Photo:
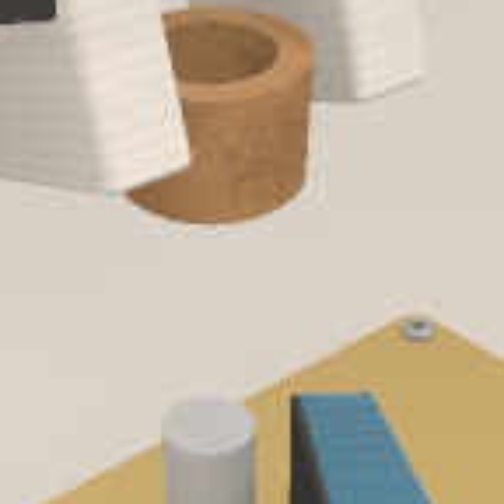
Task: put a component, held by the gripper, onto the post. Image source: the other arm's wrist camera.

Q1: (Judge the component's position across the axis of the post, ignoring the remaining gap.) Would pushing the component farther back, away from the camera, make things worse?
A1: Yes
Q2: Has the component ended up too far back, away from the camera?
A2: Yes
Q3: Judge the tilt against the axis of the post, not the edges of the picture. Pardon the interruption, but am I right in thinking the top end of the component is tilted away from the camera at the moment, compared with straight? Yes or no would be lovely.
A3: No
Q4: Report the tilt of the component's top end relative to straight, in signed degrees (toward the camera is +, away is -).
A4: +4°
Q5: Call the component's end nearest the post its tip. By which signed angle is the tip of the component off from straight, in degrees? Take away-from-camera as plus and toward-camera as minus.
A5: +4°
